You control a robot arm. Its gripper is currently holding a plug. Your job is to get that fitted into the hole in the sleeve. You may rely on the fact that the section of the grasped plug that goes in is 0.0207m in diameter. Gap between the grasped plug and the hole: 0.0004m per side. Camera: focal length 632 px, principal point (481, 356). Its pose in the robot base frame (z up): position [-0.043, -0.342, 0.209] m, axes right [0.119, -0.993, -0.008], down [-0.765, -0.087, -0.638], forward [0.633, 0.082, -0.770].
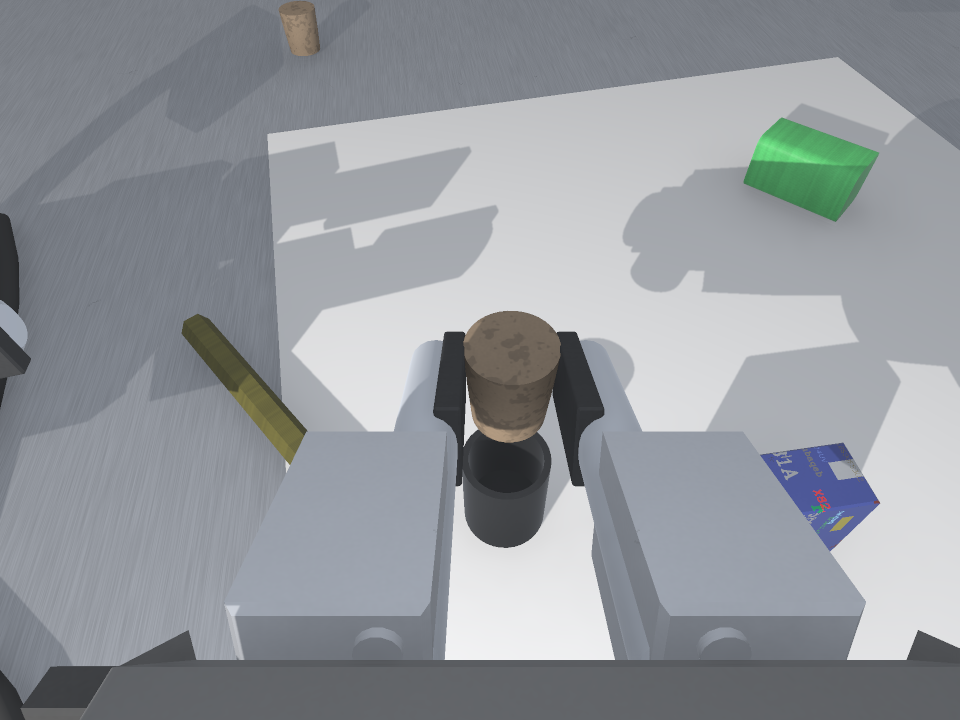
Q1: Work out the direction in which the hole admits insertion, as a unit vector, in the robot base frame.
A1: [0.00, 0.00, -1.00]
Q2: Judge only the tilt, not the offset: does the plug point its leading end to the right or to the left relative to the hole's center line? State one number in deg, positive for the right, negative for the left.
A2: 0
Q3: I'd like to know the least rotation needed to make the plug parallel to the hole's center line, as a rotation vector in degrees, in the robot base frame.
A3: [0, 0, 0]
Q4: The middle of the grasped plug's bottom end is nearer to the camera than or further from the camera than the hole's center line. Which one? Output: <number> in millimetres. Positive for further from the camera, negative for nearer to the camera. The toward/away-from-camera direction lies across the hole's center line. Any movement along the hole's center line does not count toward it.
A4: 0.3
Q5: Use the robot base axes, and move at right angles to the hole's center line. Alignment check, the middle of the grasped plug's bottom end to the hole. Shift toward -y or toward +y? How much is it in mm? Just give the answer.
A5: 0.0 mm
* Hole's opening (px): (506, 458)
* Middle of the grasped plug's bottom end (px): (508, 410)
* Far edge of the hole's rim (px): (507, 426)
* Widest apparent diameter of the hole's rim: 76 px
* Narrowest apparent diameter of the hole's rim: 65 px
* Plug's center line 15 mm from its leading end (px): (510, 374)
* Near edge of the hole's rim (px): (504, 492)
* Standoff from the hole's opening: 23.1 mm
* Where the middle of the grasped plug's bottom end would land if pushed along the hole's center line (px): (506, 457)
